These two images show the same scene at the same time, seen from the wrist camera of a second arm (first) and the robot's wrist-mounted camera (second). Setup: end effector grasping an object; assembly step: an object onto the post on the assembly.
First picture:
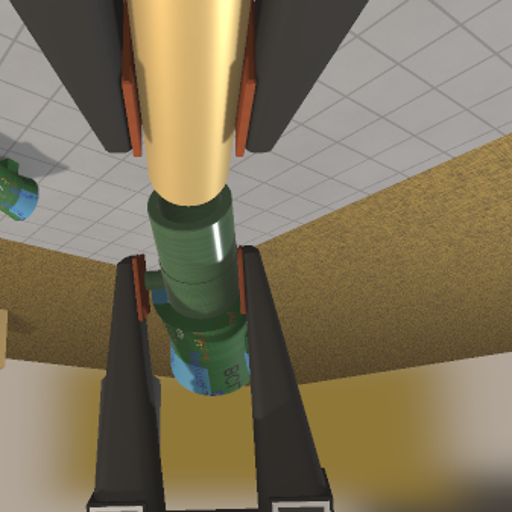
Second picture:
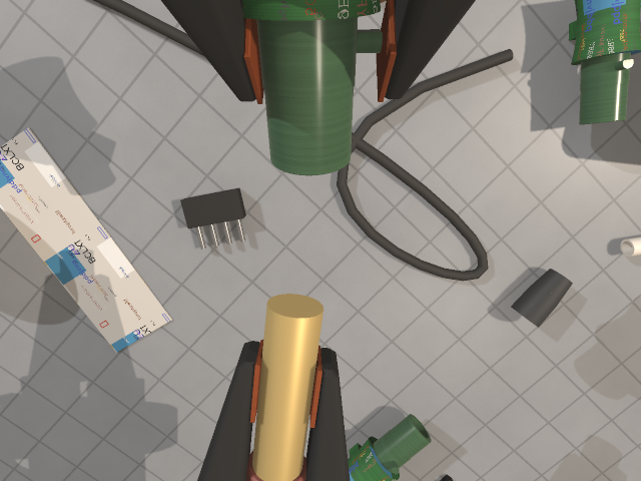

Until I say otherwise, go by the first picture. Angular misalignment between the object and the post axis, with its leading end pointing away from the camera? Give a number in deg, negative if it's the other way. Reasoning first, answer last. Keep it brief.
Leading end at (188, 200)
50 mm back along its center line: (210, 329)
If it were straight, that would be at (188, 277)
The difference has a component of 56.5 px nearer to the camera
At about 3.13 px/mm, that's 56.5 / 3.13 = 18.1 mm
Its back end leans asin(18.1 / 50) = 21° that way, so its leading end points further from the camera
=> 21

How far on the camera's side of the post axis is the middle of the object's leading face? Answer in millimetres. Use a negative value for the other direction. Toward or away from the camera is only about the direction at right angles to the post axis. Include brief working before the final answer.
The first picture: leading end at (188, 200), post at (188, 168)
The second picture: leading end at (310, 158), post at (295, 305)
Let g be the gap along the axis, d the offset away from the first picture's camera, and s the offset to the right in the first picture
s ≈ 0.1 mm
In the first picture it looks 6.9 mm out along the axis: 0.5 g - 0.86 d = 6.9
In the second picture it looks 36.0 mm out along the axis: 0.91 g + 0.41 d - 0.01 s = 36.0
Solving: g = 34.2 mm, d = 11.9 mm
=> -11.9

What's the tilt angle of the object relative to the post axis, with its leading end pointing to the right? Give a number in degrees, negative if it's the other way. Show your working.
Leading end at (188, 200)
50 mm back along its center line: (210, 329)
If it were straight, that would be at (188, 277)
The difference has a component of 21.7 px to the right
At about 3.26 px/mm, that's 21.7 / 3.26 = 6.7 mm
Its back end leans asin(6.7 / 50) = 8° that way, so its leading end points to the left
=> -8

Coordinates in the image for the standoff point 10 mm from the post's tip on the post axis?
(188, 197)

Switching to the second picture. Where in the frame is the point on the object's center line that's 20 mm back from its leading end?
(308, 71)

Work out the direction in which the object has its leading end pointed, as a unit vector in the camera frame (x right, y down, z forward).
[0.02, 0.80, 0.60]

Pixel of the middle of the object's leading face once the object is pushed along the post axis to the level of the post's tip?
(296, 286)

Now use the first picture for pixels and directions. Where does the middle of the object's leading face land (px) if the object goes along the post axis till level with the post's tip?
(189, 105)
